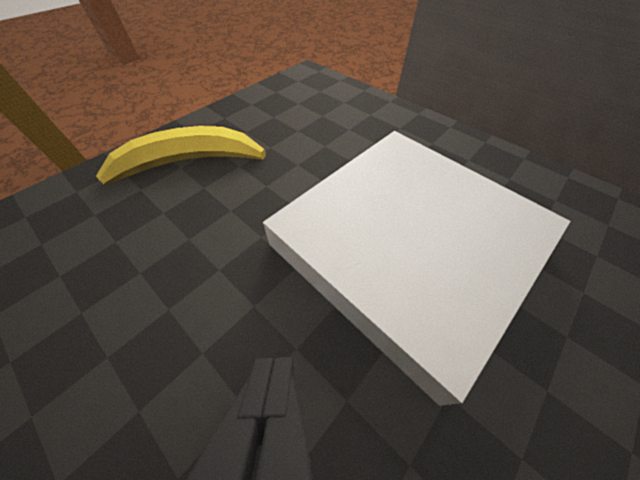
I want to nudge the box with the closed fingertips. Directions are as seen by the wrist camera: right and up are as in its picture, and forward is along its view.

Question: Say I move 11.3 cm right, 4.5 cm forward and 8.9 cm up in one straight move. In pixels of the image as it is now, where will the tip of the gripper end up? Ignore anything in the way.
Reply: (446, 210)

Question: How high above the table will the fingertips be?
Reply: 2.6 cm

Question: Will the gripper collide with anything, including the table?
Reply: Yes
